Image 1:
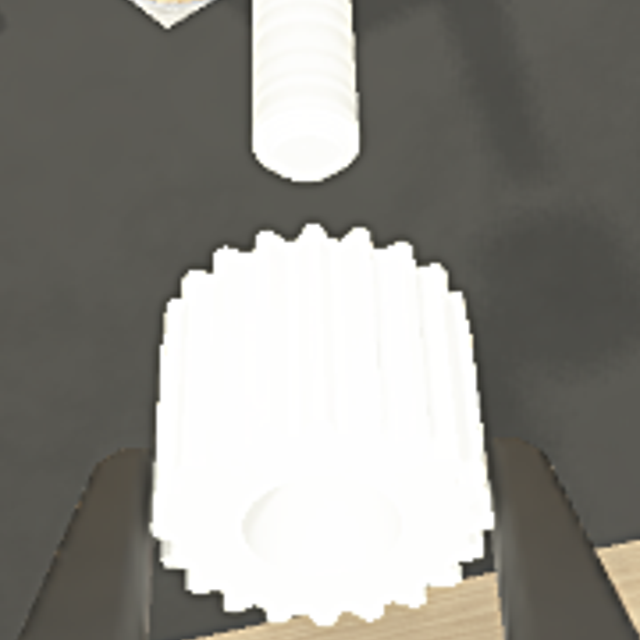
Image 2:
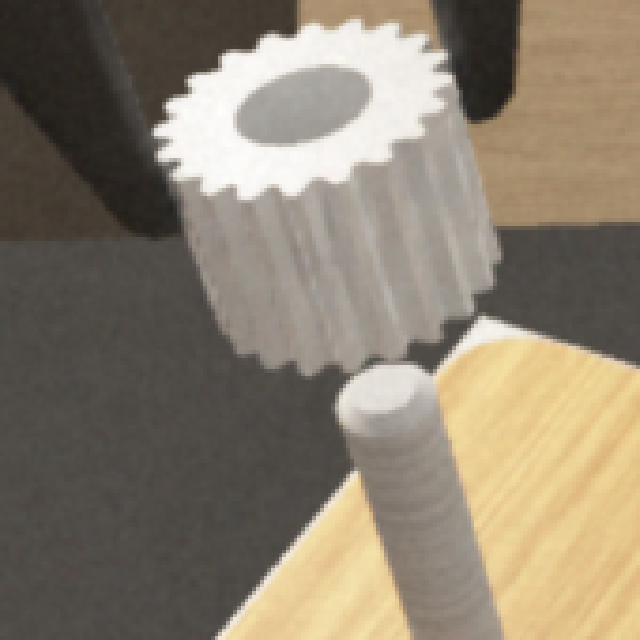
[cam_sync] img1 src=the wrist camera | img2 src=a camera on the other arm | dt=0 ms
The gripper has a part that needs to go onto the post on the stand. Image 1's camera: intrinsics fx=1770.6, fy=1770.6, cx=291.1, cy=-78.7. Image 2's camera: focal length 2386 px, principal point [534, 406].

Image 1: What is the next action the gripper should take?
Swing the part's rear end 6° away from the viewer, pivoting on its leading end. Shift the part 3.0 mm toward the viewer. Then guide it straight on.
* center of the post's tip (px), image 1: [306, 158]
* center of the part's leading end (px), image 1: [316, 333]
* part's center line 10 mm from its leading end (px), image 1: [319, 435]
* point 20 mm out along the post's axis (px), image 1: [313, 356]
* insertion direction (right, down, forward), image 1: [-0.02, -0.67, 0.74]
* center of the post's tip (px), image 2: [383, 388]
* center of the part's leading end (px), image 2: [358, 281]
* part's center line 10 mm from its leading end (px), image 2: [328, 186]
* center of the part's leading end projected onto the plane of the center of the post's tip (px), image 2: [396, 408]
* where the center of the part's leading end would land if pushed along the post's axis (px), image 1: [311, 180]
